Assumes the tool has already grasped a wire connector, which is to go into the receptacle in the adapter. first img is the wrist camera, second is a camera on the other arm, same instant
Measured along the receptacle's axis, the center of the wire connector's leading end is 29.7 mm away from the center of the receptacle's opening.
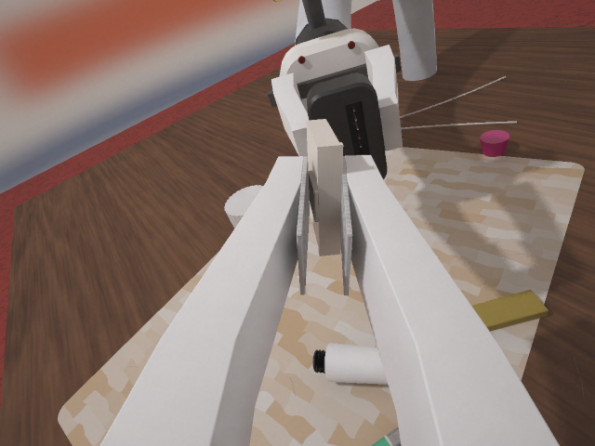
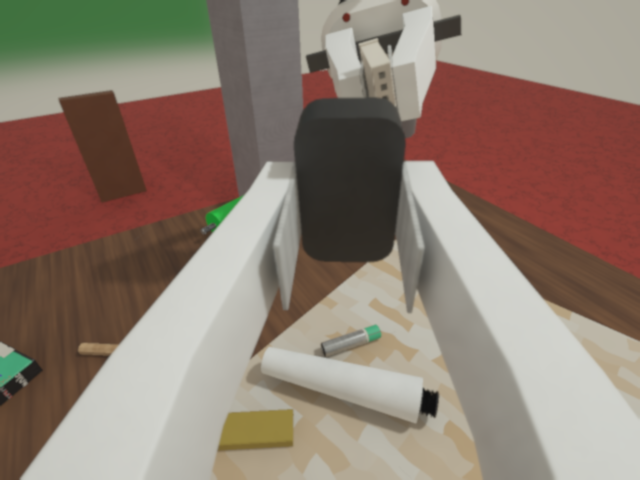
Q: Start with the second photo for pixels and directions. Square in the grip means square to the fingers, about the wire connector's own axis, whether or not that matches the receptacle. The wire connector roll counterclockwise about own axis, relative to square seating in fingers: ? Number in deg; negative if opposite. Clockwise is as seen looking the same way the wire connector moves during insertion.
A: 0
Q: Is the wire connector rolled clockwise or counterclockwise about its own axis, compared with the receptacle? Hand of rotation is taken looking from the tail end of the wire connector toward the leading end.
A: clockwise
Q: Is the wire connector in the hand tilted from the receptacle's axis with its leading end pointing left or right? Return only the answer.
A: right
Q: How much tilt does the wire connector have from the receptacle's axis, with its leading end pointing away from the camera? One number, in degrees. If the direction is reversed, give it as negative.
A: 3
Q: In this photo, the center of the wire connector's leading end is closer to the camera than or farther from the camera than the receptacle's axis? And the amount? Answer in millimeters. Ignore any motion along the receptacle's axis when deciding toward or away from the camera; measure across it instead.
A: 7 mm closer
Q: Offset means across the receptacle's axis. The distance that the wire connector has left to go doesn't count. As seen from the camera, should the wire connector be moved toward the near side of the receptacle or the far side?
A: far
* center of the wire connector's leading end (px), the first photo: [317, 169]
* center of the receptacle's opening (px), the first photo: [360, 143]
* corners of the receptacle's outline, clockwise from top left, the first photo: [344, 105], [361, 101], [374, 177], [359, 180]
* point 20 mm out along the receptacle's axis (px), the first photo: [367, 164]
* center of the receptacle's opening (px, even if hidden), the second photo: [334, 176]
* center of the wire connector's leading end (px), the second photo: [388, 115]
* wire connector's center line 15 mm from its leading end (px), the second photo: [380, 99]
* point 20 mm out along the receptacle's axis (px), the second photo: [336, 148]
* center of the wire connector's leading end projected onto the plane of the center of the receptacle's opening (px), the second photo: [395, 151]
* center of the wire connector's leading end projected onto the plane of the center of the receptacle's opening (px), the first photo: [314, 136]
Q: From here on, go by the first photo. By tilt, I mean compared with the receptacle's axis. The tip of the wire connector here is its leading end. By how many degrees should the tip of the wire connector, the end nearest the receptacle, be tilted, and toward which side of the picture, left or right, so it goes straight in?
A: 7° to the right
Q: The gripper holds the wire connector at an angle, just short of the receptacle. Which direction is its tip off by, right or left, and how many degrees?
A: Left, 7 degrees
